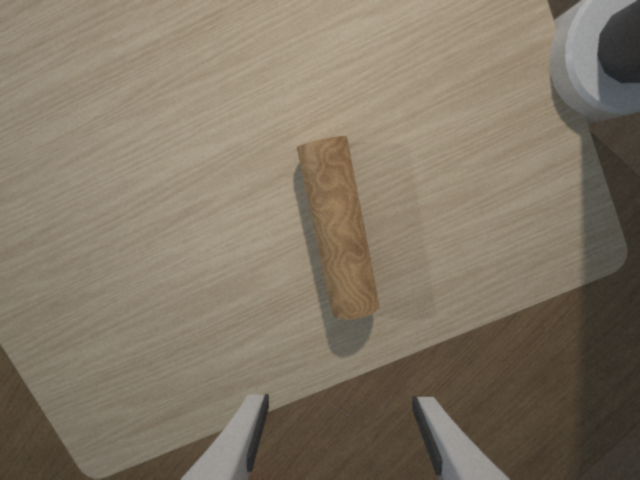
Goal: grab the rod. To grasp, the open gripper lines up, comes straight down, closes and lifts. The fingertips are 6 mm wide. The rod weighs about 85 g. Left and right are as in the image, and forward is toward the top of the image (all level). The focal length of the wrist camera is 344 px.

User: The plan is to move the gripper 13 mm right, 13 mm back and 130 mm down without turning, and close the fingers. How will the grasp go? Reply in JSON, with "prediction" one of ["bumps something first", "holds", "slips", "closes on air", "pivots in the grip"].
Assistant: {"prediction": "slips"}

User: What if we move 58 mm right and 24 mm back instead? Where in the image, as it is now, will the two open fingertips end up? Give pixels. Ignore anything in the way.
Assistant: [413, 457] and [554, 459]

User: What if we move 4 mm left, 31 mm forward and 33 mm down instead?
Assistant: [271, 297] and [390, 298]

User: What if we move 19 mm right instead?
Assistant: [317, 401] and [461, 403]

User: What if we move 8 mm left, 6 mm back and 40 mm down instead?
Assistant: [266, 363] and [376, 364]

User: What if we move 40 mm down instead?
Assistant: [282, 352] and [393, 353]

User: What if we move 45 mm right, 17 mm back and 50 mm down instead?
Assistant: [368, 373] and [472, 374]

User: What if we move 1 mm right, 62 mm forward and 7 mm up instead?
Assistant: [262, 250] and [426, 251]

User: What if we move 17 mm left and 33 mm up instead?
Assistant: [195, 467] and [381, 470]
